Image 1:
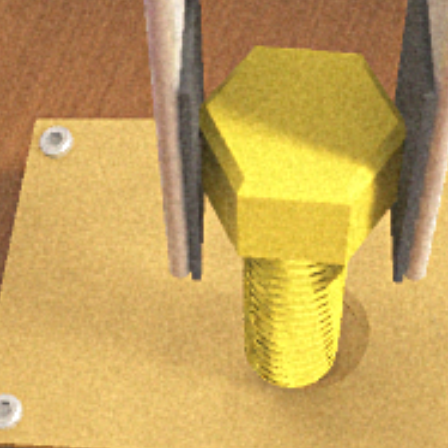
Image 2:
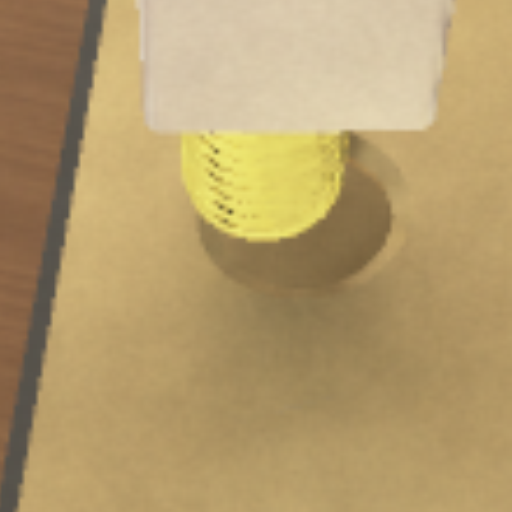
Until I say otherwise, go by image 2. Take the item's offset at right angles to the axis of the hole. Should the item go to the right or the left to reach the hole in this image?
The right

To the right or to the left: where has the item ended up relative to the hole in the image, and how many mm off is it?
To the left, 3.4 mm

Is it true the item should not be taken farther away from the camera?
Yes

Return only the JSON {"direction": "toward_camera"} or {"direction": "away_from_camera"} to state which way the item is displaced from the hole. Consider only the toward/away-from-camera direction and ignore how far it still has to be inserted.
{"direction": "away_from_camera"}

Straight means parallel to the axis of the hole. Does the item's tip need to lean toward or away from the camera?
It needs to lean toward the camera.

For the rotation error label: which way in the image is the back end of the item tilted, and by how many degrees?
Right, 5°

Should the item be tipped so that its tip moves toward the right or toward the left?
Its tip should move toward the right.
